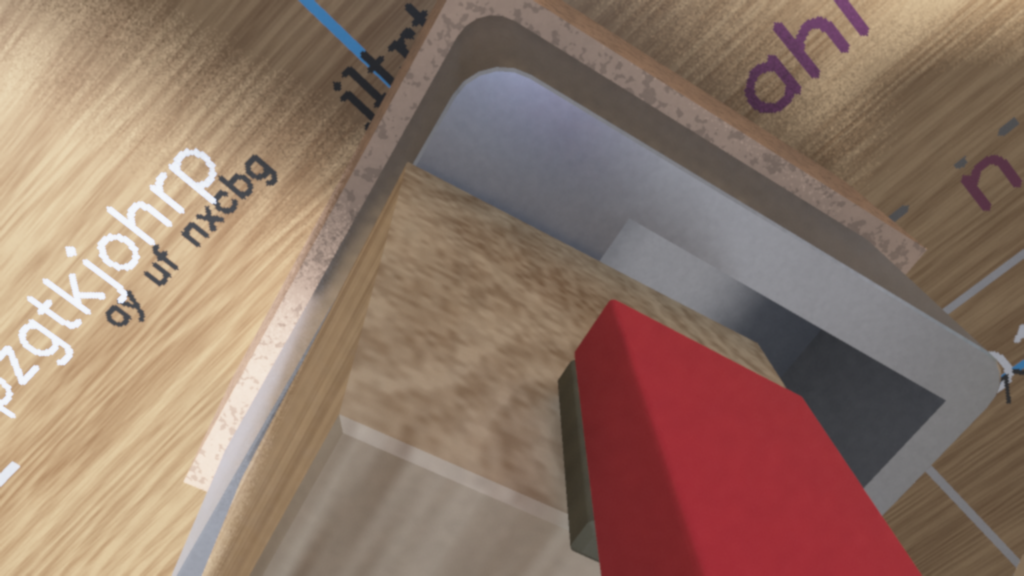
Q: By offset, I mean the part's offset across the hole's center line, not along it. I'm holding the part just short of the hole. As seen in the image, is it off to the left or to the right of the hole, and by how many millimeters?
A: To the left, 21.3 mm
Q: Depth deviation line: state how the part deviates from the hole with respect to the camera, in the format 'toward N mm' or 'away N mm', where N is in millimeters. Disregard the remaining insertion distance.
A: toward 13.9 mm
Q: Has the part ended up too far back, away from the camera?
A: No
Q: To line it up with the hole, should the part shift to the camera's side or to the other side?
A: the other side
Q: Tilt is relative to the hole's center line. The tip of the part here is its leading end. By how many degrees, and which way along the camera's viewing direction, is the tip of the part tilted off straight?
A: 2° away from the camera
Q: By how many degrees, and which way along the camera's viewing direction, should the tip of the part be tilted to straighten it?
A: 2° toward the camera
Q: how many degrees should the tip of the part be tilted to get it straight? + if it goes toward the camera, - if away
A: +2°
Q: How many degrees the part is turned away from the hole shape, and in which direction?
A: 2° counterclockwise
